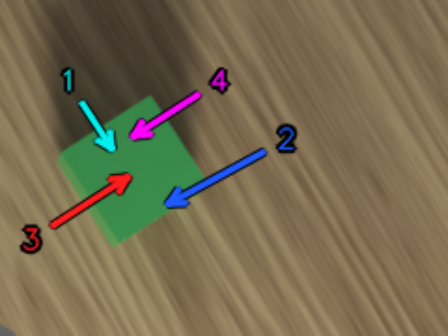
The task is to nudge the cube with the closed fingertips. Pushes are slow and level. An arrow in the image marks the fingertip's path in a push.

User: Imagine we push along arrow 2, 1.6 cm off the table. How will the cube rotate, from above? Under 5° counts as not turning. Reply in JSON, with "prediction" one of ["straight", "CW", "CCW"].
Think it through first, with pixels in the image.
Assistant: The push goes from [263, 152] to [168, 203].
In the image, it goes mostly left.
The center of mass is at [131, 173].
The push's line passes below the center of mass.
Pushing left, below the center of mass, turns it clockwise.
Answer: {"prediction": "CW"}
